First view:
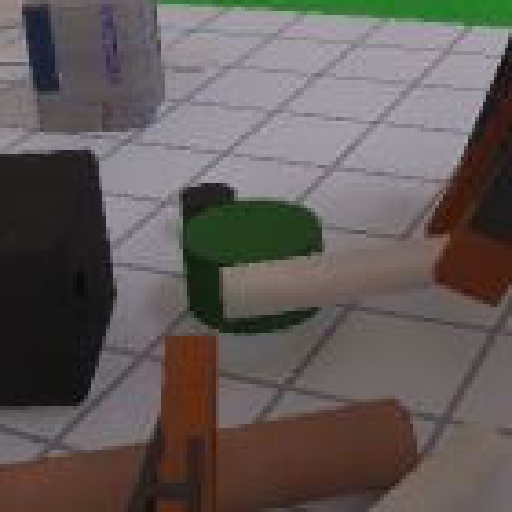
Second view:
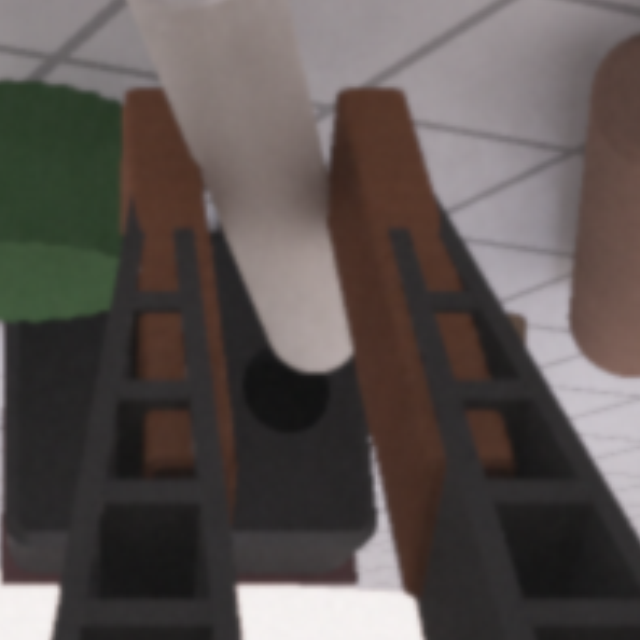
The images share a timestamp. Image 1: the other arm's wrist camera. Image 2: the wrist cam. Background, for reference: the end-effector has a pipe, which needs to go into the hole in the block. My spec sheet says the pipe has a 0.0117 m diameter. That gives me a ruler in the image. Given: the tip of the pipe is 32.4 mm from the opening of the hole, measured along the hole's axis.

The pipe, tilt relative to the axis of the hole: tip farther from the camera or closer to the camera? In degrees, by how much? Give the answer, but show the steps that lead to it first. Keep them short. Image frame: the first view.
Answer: If it were straight, the pipe would be seen about 84° from end-on
It's seen about 95° from end-on
Its tail end leans 95 - 84 = 11° farther from the camera, so its tip points closer to the camera
=> 11° closer

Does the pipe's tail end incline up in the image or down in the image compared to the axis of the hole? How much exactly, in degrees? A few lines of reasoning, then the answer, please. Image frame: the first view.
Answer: Tip at (223, 294)
30 mm back along its center line: (354, 274)
If it were straight, that would be at (358, 287)
The difference has a component of 13.5 px up in the image
At about 4.47 px/mm, that's 13.5 / 4.47 = 3.0 mm
Its tail end leans asin(3.0 / 30) = 6° that way, so its tip points down in the image
=> 6° up
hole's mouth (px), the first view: (80, 298)
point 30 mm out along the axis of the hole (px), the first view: (212, 293)
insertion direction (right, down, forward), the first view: [-0.99, 0.06, 0.09]
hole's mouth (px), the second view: (286, 387)
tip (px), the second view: (313, 324)
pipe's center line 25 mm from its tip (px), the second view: (295, 266)
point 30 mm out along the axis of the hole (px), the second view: (315, 335)
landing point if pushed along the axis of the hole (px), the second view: (281, 382)
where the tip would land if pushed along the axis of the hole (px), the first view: (81, 299)
